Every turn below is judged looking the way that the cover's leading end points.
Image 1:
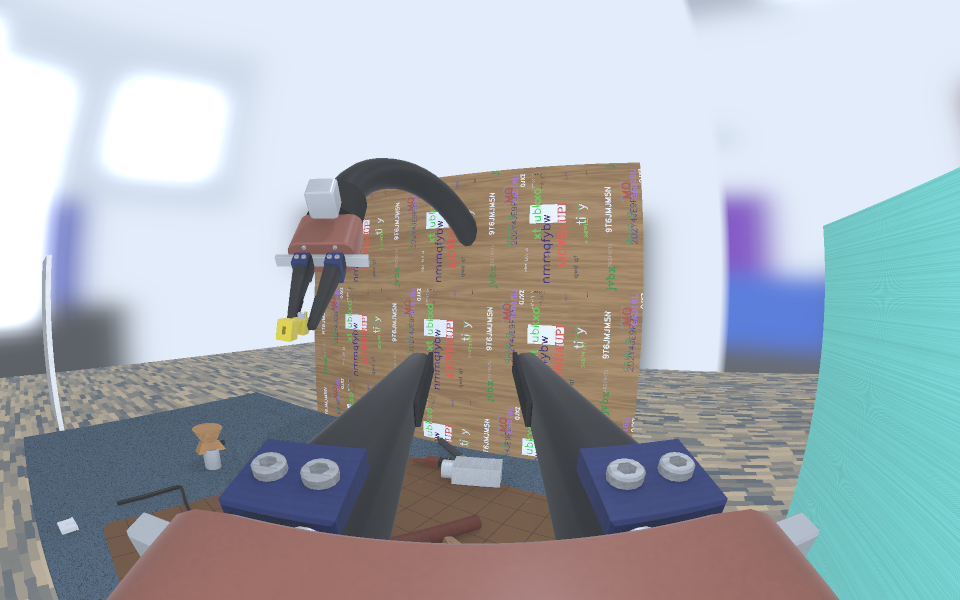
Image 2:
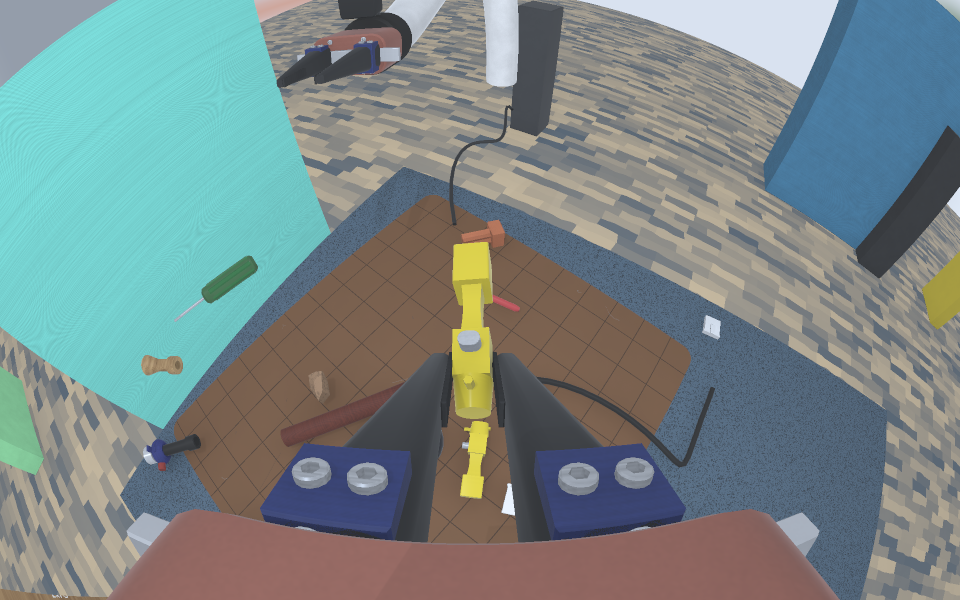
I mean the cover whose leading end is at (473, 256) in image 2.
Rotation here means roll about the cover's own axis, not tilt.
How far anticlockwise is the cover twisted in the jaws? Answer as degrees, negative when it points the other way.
7

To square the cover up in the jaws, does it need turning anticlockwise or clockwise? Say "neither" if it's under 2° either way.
clockwise
